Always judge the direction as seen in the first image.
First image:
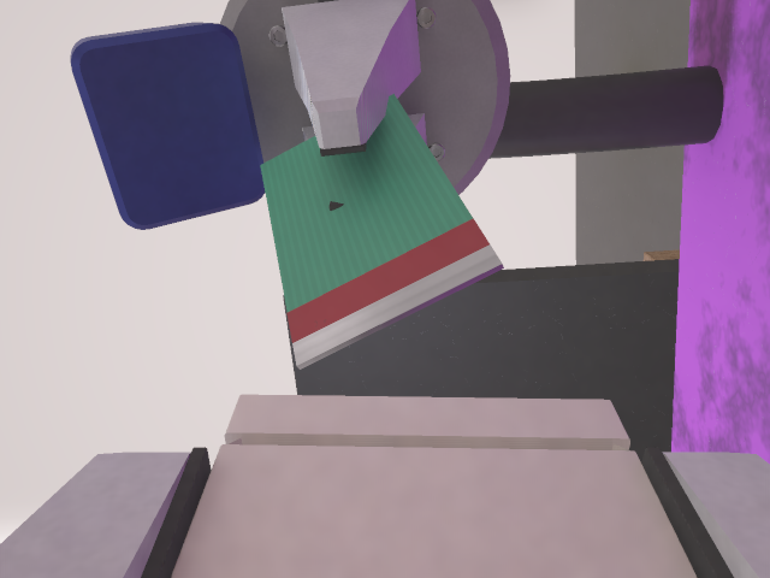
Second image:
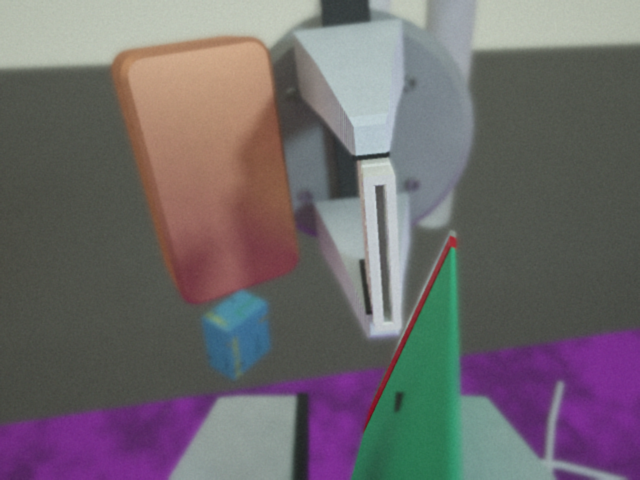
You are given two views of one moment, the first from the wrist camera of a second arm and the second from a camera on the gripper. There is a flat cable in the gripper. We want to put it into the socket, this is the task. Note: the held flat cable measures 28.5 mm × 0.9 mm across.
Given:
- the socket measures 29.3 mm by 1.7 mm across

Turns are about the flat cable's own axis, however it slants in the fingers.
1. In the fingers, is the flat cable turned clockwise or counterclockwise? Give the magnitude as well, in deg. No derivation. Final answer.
Counterclockwise, 20°

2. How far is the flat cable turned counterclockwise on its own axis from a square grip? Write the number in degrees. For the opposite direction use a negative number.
20
